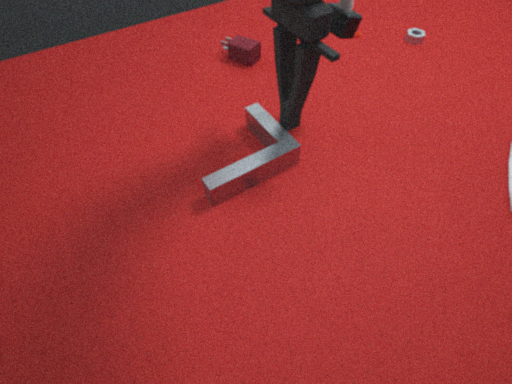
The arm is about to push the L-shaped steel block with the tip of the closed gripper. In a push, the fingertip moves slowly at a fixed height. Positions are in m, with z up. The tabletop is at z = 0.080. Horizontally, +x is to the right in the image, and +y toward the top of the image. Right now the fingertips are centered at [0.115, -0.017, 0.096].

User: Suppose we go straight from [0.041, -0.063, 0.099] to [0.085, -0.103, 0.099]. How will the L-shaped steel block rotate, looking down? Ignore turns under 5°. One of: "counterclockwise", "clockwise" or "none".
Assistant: counterclockwise
